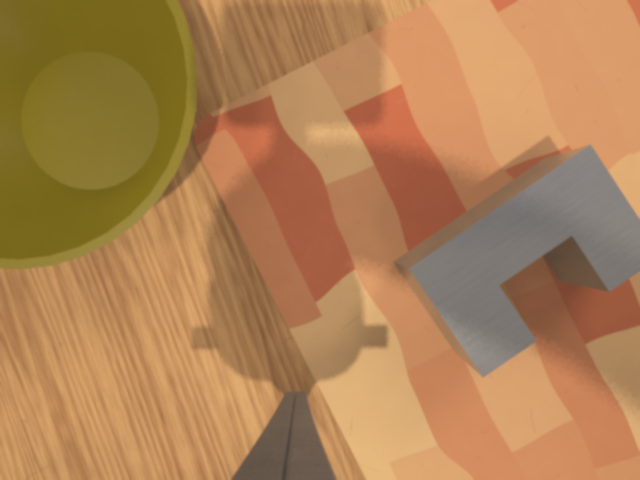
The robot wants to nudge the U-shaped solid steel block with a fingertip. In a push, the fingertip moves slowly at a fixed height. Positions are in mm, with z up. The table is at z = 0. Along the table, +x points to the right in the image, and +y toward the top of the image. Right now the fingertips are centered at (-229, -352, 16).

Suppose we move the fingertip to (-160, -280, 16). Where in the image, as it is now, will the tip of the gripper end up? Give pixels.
(454, 246)

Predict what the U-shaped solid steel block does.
It slides, and turns clockwise by about 20° (seen from above).
